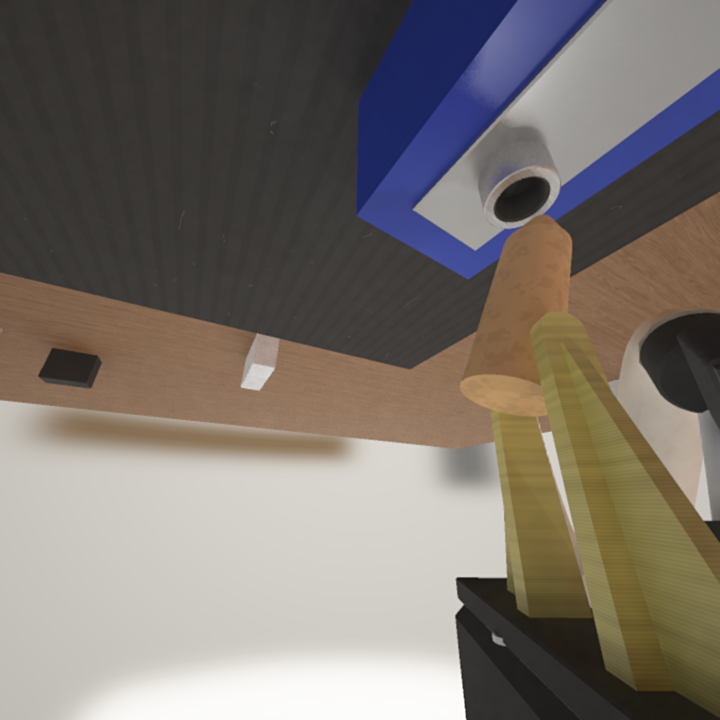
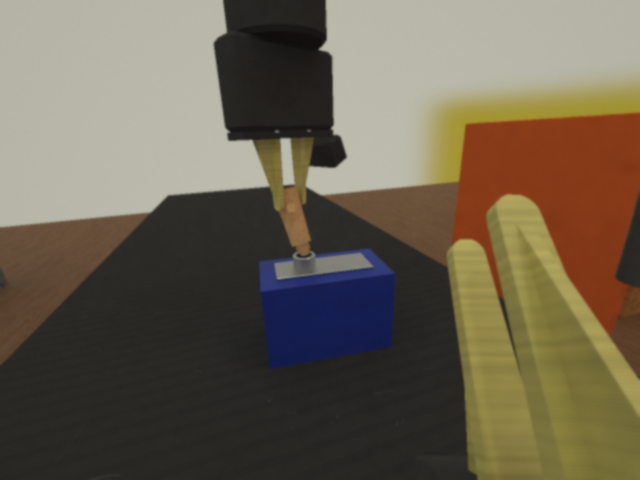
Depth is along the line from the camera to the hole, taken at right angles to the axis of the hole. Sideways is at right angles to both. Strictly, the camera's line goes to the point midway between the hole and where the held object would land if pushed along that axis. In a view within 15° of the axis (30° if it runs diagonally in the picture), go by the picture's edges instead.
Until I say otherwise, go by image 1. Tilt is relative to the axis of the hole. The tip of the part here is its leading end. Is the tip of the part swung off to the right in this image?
Yes.
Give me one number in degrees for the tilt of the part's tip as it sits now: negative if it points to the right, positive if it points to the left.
-17°
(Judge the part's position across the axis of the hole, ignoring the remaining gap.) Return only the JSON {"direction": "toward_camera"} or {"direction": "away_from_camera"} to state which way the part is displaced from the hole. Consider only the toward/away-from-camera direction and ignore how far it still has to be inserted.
{"direction": "away_from_camera"}
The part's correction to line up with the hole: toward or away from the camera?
Toward
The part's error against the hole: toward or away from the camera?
Away
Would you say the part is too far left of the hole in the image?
No
